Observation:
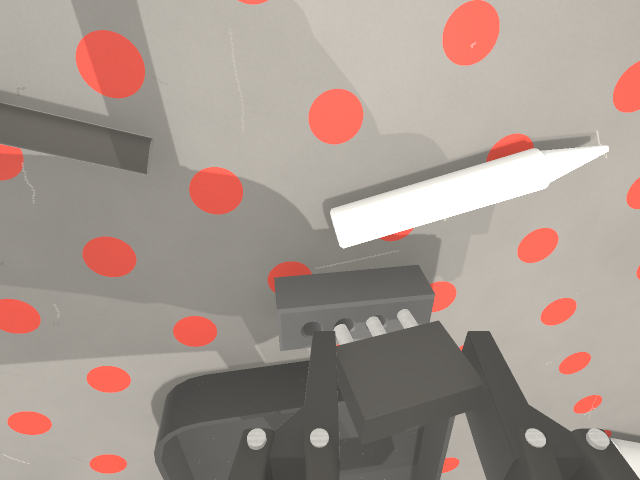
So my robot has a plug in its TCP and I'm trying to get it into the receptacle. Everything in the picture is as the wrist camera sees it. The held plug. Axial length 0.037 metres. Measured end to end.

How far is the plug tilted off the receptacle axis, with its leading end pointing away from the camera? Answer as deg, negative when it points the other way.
-5

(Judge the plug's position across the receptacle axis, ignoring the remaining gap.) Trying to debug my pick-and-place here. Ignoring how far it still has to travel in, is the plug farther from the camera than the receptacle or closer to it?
Closer

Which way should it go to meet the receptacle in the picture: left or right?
Left

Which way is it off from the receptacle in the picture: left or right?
Right

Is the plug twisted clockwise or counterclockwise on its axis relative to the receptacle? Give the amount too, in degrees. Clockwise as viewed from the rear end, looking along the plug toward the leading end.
0°

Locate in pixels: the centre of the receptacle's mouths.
[344, 326]

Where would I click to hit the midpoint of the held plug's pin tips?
[372, 321]

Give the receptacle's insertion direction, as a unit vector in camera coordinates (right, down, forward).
[-0.14, -0.54, 0.83]

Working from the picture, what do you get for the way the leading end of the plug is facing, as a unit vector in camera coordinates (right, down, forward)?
[-0.30, -0.56, 0.77]

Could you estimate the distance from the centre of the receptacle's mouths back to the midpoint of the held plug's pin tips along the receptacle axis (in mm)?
4 mm

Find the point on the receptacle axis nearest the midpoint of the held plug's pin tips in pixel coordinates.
[346, 334]

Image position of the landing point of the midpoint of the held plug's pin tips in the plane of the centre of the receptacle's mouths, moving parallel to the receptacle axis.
[369, 313]

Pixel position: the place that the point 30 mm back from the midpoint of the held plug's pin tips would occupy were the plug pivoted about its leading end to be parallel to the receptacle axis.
[397, 393]
